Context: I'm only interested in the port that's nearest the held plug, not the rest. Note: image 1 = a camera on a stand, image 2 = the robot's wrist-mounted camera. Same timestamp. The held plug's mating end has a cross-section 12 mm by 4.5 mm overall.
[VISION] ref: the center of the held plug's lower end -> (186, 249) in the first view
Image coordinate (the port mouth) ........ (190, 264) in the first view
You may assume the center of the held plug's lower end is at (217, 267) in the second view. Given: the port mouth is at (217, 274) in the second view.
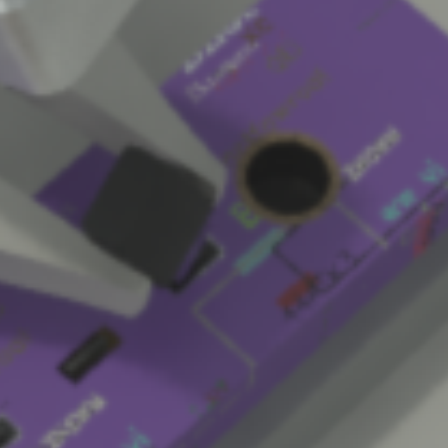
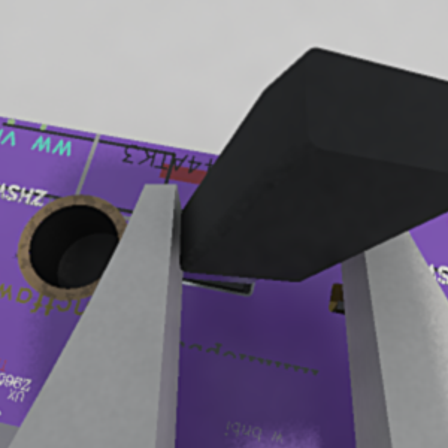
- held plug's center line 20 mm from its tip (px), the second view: (264, 229)
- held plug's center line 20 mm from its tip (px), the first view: (160, 227)

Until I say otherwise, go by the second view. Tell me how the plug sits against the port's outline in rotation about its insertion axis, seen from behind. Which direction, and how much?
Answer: Counterclockwise, 12 degrees

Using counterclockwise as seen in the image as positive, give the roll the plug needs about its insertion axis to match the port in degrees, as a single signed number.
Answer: -12
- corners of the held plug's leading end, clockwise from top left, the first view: (192, 215), (213, 226), (180, 284), (159, 272)

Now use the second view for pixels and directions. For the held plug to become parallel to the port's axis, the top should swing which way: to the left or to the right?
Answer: left

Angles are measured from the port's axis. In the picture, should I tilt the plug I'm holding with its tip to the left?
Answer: No
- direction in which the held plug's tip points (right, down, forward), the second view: [-0.33, 0.26, 0.91]
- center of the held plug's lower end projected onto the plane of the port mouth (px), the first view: (185, 264)

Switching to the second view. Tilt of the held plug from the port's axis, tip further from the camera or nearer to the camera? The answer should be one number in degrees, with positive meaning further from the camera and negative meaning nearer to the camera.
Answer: 8
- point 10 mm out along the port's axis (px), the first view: (191, 239)
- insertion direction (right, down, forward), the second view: [0.02, 0.34, 0.94]
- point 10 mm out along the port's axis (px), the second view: (212, 254)
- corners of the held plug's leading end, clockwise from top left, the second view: (180, 249), (252, 257), (252, 284), (179, 277)
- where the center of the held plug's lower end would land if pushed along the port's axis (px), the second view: (219, 278)
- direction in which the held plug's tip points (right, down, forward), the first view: [0.22, 0.17, 0.96]

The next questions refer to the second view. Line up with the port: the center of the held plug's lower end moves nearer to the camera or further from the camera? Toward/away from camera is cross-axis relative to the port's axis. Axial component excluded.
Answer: further

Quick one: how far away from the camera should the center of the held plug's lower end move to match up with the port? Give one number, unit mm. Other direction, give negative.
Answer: 0.8
